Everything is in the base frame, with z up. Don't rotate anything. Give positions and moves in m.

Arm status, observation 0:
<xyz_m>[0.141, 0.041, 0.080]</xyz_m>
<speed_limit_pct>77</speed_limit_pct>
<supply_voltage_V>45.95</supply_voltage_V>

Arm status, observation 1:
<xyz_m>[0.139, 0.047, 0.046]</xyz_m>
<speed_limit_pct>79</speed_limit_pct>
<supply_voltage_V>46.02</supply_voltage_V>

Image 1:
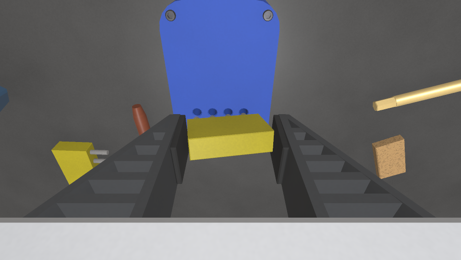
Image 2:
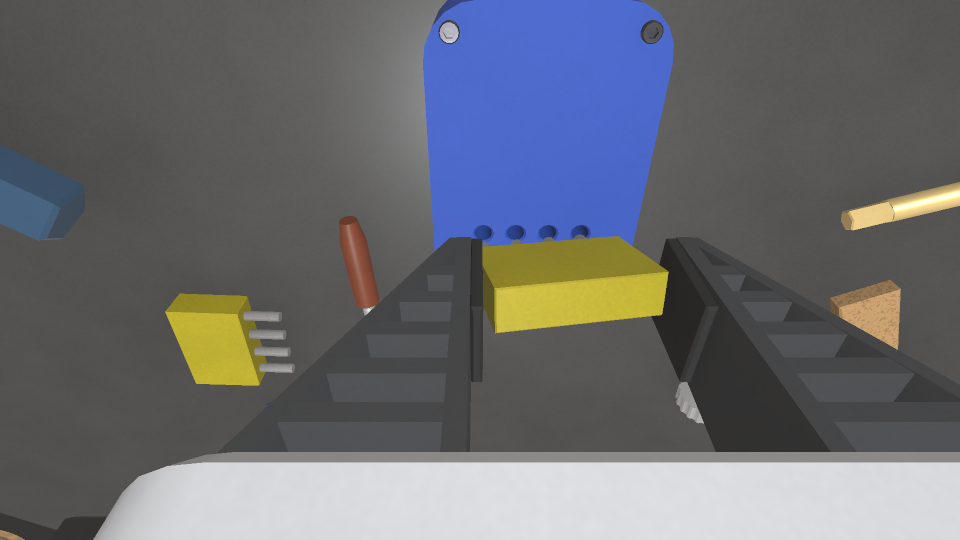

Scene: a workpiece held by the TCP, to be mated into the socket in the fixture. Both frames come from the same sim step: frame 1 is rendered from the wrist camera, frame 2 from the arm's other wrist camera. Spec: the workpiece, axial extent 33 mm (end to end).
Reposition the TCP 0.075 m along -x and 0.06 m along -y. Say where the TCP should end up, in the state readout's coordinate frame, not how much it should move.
[0.064, -0.013, 0.046]
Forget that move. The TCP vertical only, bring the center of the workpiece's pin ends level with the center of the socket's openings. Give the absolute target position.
[0.139, 0.047, 0.043]
